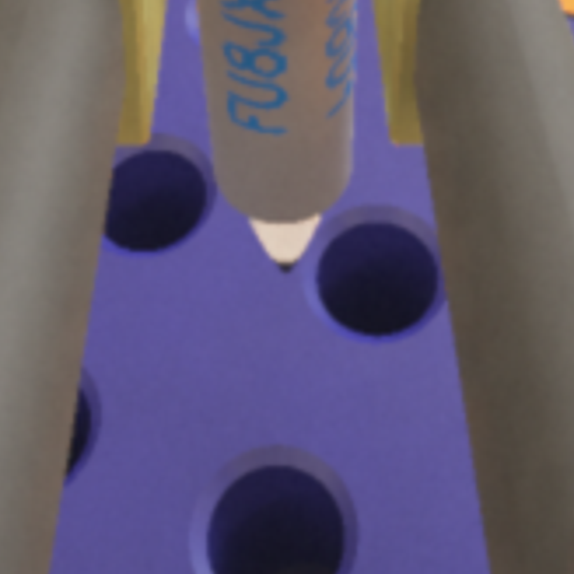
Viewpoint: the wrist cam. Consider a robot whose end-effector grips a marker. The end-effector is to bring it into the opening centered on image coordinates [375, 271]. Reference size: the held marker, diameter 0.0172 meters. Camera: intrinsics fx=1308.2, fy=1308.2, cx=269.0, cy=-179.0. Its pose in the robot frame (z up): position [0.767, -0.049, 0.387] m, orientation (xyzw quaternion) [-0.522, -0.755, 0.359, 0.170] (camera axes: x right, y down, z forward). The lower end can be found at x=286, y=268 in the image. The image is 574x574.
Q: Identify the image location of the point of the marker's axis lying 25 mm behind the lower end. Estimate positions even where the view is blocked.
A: x=282, y=170

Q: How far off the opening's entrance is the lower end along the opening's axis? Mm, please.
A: 24.7 mm

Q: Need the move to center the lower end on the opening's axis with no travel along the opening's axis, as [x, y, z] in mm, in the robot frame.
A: [-15.3, 6.0, 0.0]

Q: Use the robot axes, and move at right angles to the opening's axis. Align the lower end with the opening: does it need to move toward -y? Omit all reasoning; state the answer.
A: No

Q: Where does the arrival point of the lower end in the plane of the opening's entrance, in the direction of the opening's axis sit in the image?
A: x=304, y=347

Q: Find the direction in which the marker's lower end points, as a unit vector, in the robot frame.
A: [0.04, -0.08, -1.00]

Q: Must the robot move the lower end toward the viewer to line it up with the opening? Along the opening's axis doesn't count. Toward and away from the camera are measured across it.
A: No

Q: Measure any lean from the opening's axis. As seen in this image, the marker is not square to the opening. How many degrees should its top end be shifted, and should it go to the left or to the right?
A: 5 degrees, to the left

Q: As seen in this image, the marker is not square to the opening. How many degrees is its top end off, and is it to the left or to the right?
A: 5 degrees, to the right

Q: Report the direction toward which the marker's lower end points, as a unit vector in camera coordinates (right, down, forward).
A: [0.03, 0.72, 0.69]

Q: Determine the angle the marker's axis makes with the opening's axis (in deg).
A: 5 deg
